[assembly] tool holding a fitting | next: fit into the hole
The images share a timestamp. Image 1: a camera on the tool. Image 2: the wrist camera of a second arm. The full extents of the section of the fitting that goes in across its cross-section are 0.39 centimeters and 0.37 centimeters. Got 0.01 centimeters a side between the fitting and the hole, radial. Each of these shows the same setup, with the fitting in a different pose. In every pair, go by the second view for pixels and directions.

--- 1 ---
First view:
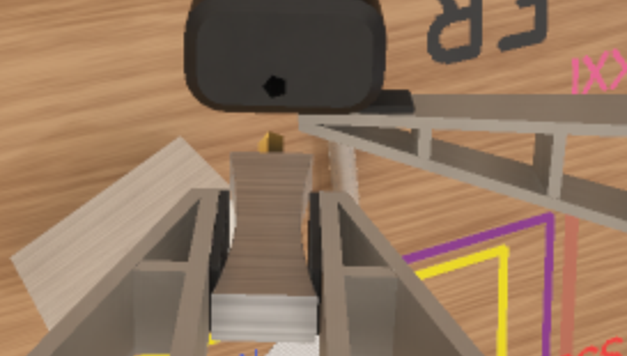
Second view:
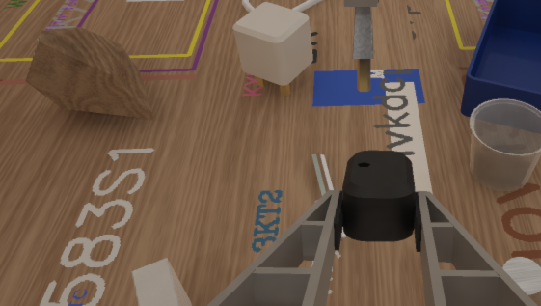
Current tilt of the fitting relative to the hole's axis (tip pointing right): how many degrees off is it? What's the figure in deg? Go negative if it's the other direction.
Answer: 0.0
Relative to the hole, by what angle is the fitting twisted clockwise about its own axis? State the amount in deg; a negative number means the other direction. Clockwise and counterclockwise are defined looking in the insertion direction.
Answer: 0.0
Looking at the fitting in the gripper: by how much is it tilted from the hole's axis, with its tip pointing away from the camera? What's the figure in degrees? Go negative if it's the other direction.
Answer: 0.0
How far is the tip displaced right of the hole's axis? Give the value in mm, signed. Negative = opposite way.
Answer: 0.0
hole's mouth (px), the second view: (364, 164)
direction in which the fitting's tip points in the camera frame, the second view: [-0.01, 0.95, 0.32]

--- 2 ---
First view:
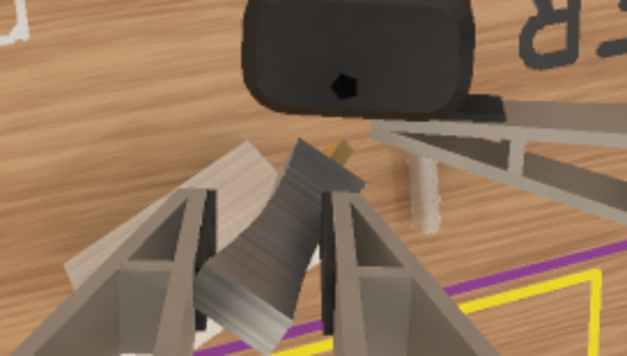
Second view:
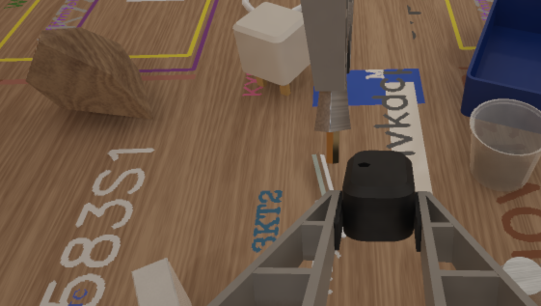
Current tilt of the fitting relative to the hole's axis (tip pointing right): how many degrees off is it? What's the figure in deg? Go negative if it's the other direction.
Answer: -1.8
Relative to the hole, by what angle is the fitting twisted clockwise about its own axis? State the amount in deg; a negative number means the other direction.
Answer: 28.4
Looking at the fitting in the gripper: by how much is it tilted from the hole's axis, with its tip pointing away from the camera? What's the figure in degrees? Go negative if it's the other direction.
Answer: -11.2
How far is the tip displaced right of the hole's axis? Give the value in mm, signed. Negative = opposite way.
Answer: -9.7
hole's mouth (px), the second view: (364, 164)
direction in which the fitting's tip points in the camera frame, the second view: [-0.03, 0.99, 0.13]

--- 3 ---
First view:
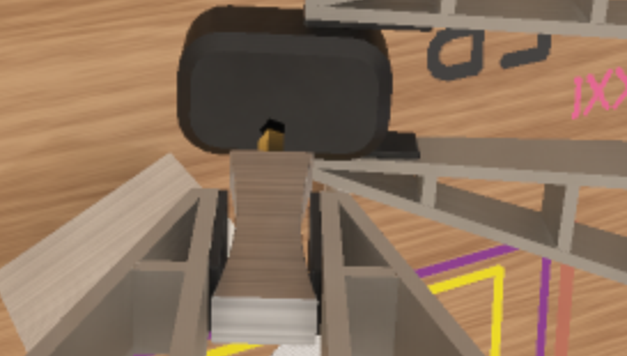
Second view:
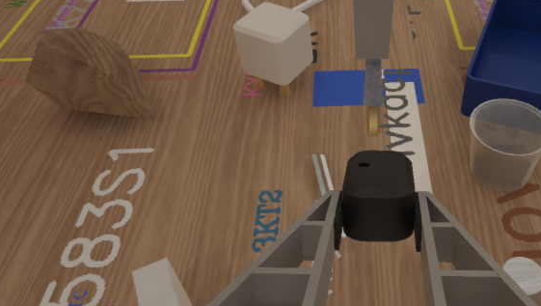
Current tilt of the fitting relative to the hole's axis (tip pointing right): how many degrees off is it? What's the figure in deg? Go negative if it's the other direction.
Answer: 0.0
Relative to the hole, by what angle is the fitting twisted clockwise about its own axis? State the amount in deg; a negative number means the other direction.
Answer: -1.4
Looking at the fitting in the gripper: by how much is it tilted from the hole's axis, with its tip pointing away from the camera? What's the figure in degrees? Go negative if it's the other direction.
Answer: 0.0
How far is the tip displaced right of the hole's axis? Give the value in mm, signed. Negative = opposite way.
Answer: 2.8
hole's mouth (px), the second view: (364, 164)
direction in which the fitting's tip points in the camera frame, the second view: [-0.01, 0.95, 0.32]

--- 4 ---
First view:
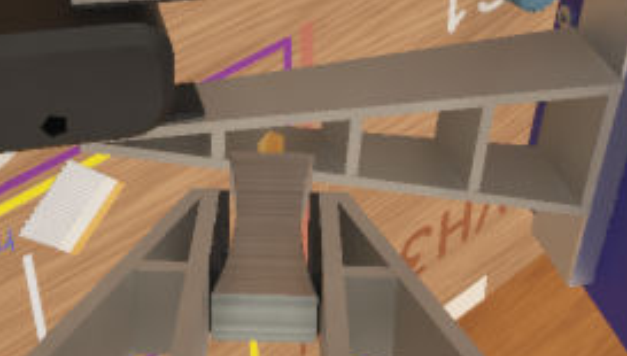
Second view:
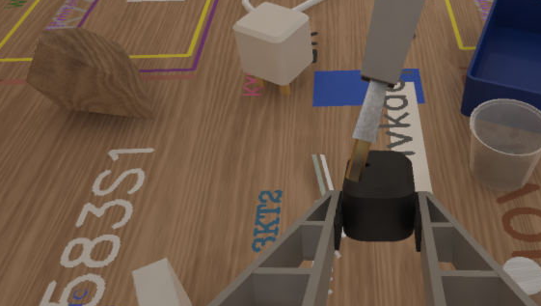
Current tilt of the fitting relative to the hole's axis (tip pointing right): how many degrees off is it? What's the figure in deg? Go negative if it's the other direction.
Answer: -15.2
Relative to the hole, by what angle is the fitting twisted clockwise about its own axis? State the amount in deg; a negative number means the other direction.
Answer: 0.0
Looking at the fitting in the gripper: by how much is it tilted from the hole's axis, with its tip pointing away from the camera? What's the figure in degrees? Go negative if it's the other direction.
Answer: -16.0
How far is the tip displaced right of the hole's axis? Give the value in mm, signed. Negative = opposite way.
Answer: -3.0
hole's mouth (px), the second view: (364, 164)
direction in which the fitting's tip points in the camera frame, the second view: [-0.26, 0.97, 0.03]
